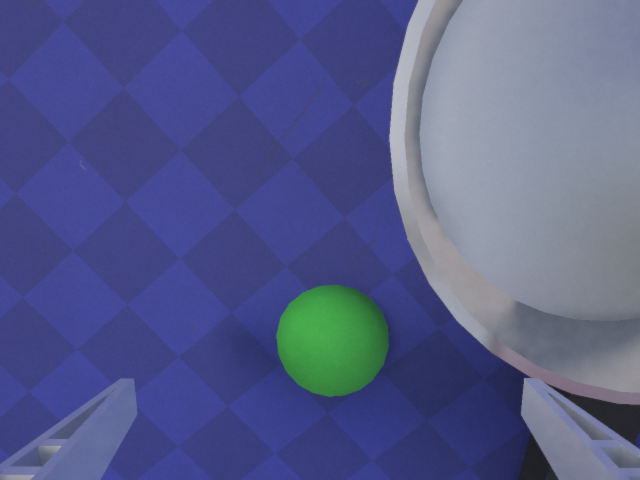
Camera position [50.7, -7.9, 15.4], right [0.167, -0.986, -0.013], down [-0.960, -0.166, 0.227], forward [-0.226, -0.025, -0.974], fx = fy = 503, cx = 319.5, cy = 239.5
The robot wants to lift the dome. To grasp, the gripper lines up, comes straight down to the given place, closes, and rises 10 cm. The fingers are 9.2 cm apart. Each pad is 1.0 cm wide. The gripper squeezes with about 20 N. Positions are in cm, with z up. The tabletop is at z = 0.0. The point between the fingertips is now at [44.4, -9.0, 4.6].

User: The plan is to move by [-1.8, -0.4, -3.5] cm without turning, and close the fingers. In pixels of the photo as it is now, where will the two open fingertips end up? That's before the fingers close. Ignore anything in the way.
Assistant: [184, 391] and [478, 391]

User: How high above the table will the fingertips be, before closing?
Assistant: 1.1 cm

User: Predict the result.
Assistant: It slips out of the fingers as they lift.
